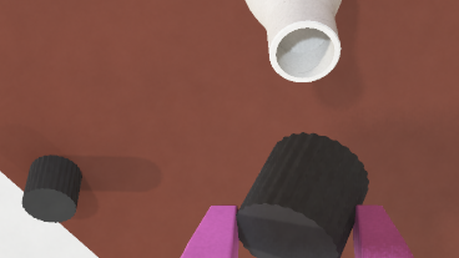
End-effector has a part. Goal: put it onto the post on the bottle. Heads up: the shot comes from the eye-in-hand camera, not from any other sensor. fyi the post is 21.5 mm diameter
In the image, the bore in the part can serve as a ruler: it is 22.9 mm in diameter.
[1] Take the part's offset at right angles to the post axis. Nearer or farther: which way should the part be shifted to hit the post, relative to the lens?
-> Nearer

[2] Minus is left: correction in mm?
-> 1 mm

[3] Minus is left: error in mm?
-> -1 mm

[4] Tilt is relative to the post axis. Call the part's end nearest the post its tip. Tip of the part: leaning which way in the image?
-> Right
